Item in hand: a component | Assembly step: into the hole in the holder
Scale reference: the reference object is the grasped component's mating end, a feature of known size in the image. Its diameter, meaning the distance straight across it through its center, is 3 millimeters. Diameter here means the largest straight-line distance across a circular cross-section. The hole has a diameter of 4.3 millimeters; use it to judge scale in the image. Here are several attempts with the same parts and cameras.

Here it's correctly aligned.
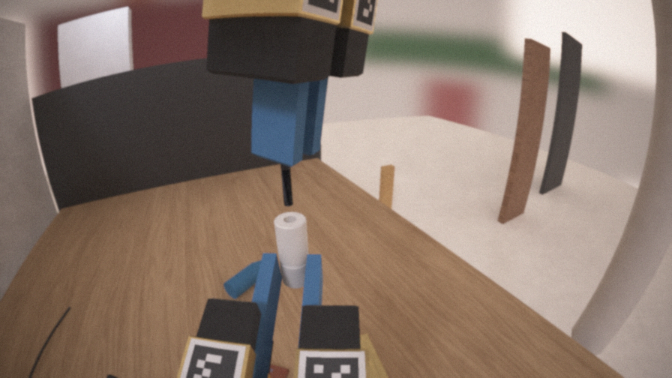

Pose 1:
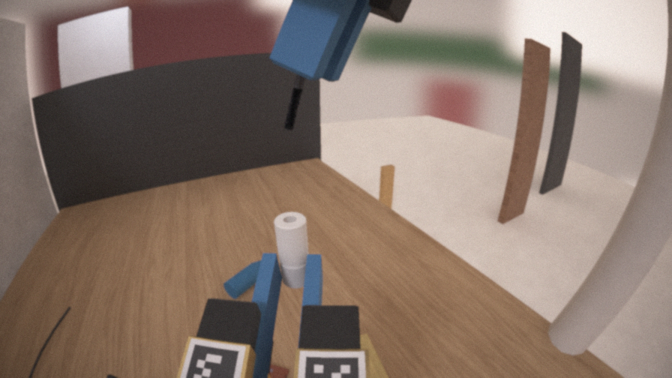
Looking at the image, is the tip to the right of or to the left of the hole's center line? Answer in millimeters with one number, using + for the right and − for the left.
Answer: 1
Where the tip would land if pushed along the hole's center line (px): (294,219)
